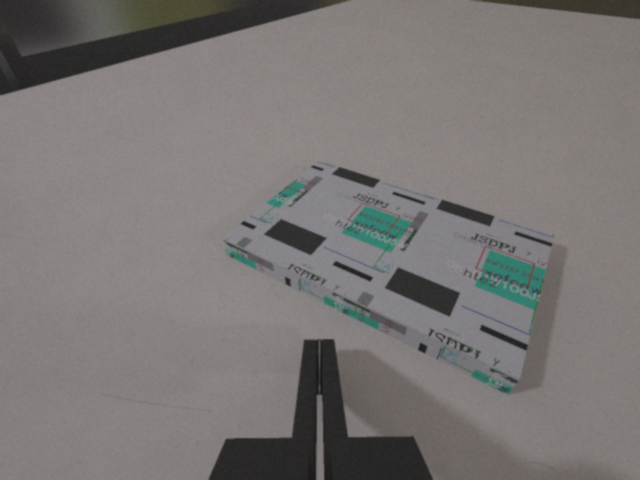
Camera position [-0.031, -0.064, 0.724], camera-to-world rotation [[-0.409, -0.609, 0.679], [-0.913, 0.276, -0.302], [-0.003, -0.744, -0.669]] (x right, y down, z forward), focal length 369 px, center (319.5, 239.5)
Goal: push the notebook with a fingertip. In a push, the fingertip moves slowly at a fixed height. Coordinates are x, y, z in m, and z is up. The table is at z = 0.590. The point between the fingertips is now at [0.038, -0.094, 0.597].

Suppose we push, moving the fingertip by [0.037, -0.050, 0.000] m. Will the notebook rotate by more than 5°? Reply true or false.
false

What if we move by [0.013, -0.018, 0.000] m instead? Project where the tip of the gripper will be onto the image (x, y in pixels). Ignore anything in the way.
[345, 315]
